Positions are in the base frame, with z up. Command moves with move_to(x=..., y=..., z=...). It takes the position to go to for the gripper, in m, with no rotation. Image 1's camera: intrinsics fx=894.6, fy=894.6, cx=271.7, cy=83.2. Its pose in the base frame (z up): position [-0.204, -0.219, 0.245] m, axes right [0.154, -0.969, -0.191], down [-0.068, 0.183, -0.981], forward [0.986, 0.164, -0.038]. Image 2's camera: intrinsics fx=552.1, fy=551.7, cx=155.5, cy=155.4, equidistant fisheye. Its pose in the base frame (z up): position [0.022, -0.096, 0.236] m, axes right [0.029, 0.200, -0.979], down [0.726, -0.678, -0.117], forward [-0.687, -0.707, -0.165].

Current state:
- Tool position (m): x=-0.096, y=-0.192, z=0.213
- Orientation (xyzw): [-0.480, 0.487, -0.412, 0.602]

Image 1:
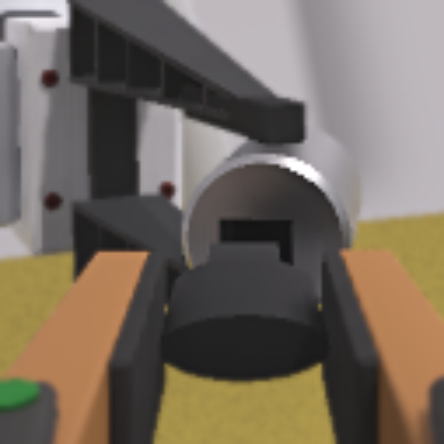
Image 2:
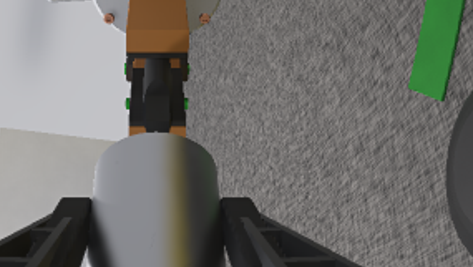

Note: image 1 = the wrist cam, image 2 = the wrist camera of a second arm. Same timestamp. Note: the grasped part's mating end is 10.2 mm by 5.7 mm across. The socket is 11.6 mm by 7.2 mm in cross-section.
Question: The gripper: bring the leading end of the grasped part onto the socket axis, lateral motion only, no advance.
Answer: move_to(x=-0.096, y=-0.192, z=0.213)
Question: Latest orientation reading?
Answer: [-0.480, 0.487, -0.412, 0.602]
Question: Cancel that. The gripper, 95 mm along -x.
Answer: move_to(x=-0.191, y=-0.192, z=0.213)
